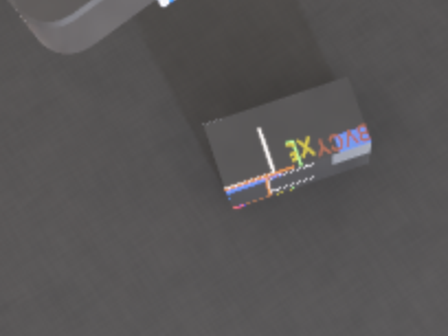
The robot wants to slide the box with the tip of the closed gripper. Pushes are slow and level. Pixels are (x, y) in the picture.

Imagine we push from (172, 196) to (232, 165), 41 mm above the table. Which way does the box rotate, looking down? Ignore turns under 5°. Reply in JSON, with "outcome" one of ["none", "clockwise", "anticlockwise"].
{"outcome": "none"}
